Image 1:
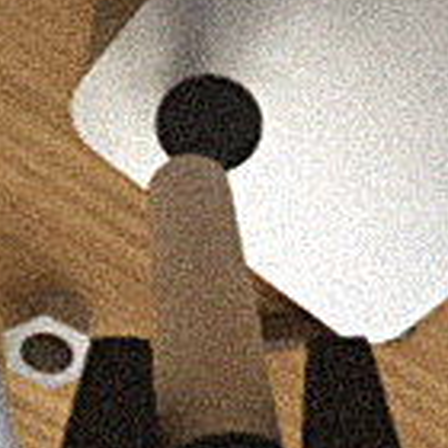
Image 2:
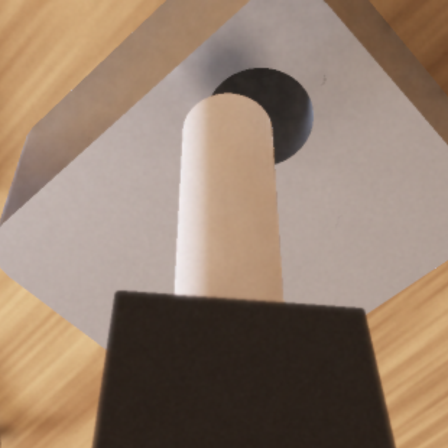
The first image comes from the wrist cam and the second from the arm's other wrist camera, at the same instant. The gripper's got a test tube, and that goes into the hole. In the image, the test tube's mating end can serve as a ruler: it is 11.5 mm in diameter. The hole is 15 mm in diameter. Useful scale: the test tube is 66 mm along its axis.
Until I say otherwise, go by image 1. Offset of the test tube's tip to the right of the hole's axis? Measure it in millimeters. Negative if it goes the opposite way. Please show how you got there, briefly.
Tip at (189, 190), hole at (209, 126)
Gap along the axis ≈ 8.9 mm
Pushed straight in, it lands at (190, 158)
Its miss has a component of 17.4 px left
Scale that way ≈ 7.24 px/mm
Offset = 17.4 / 7.24 = 2.4 mm
Answer: -2.4

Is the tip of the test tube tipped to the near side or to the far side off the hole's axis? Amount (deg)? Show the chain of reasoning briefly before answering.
If it were straight, the test tube would be seen about 30° from end-on
It's seen about 29° from end-on
Its tail end leans 30 - 29 = 1° to the near side, so its tip points to the far side
Answer: 1° to the far side

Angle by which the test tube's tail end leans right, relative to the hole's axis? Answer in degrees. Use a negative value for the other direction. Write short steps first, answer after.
Tip at (189, 190)
30 mm back along its center line: (206, 327)
If it were straight, that would be at (182, 329)
The difference has a component of 24.0 px right
At about 9.19 px/mm, that's 24.0 / 9.19 = 2.6 mm
Its tail end leans asin(2.6 / 30) = 5° that way, so its tip points left
Answer: 5

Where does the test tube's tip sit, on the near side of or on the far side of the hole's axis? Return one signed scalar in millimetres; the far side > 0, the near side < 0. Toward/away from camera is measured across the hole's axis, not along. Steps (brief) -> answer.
Image 1: tip at (189, 190), hole at (209, 126)
Image 2: tip at (227, 128), hole at (259, 119)
Let g be the gap along the axis, d the offset away from image 1's camera, and s the offset to the right in image 1
s ≈ -2.4 mm
In image 1 it looks 8.3 mm out along the axis: 0.44 g + 0.9 d + 0.02 s = 8.3
In image 2 it looks 0.9 mm out along the axis: 0.46 g - 0.21 d + 0.86 s = 0.9
Solving: g = 8.7 mm, d = 5.0 mm
Answer: 5.0
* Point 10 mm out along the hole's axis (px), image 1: (208, 162)
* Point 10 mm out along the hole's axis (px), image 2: (261, 154)
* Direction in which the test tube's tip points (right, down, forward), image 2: [-0.01, -0.71, 0.70]
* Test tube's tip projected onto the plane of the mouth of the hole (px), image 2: (227, 98)

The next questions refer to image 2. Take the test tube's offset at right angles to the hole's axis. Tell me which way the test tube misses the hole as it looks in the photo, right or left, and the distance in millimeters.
Left, 4.3 millimeters
